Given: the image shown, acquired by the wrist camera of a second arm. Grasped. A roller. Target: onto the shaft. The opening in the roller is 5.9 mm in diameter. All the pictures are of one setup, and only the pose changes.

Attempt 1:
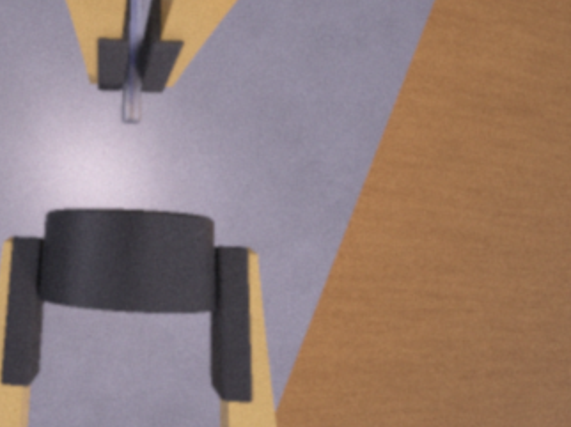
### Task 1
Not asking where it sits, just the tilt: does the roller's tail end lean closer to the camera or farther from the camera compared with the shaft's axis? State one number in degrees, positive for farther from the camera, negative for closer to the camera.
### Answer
0
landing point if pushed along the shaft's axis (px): x=131, y=121

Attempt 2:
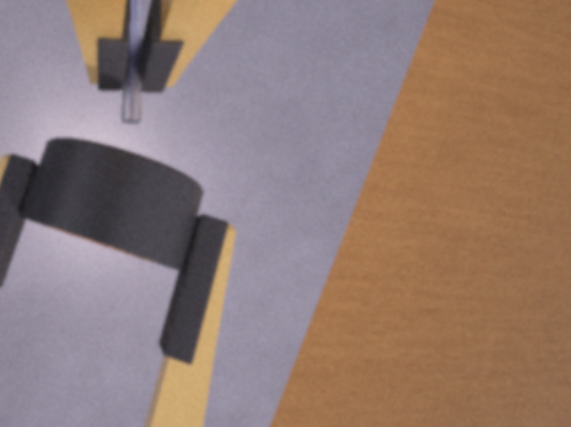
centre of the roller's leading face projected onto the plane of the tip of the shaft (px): x=125, y=121
